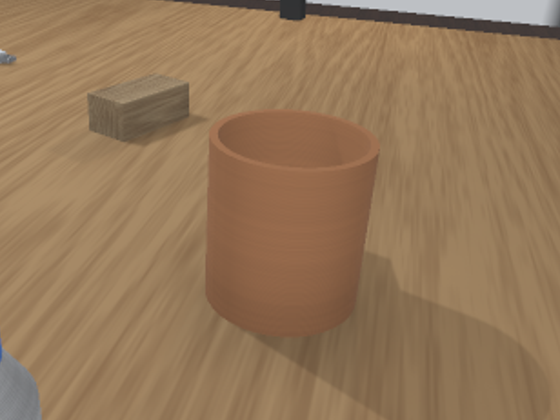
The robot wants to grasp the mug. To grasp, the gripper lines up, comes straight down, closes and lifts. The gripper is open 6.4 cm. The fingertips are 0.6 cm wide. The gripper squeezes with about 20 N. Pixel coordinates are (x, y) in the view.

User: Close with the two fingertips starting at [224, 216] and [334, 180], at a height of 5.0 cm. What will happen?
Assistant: A finger hits the mug on the way in.
